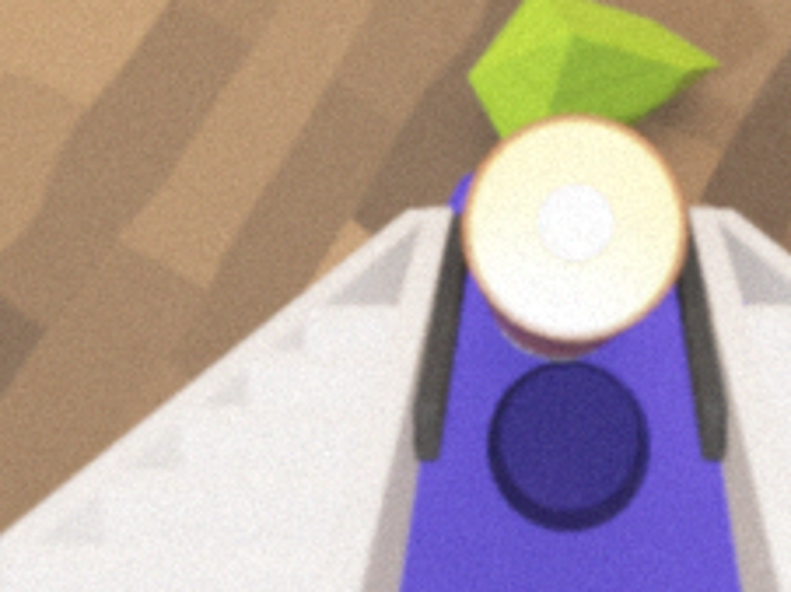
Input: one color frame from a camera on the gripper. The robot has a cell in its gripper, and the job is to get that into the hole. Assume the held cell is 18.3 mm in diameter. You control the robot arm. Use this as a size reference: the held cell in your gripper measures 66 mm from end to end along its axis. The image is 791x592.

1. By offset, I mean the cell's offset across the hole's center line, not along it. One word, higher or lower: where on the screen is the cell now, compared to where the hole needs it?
higher

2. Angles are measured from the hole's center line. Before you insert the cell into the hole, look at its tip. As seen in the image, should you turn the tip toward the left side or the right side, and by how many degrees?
The right side, 2 degrees

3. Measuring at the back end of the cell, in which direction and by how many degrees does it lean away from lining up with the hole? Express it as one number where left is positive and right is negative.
-2°

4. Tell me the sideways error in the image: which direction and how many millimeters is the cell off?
Left, 1.1 mm

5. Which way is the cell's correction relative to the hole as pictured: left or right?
Right

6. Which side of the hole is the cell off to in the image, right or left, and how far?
Left, 1.1 mm
